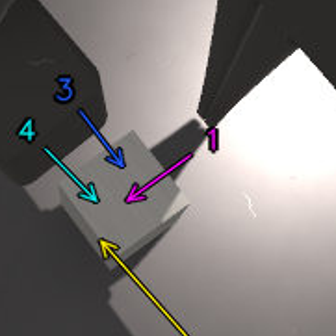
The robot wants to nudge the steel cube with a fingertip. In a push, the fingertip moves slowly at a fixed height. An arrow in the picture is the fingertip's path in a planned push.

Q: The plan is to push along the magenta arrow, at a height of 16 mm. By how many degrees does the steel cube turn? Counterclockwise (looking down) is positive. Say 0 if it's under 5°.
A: 0
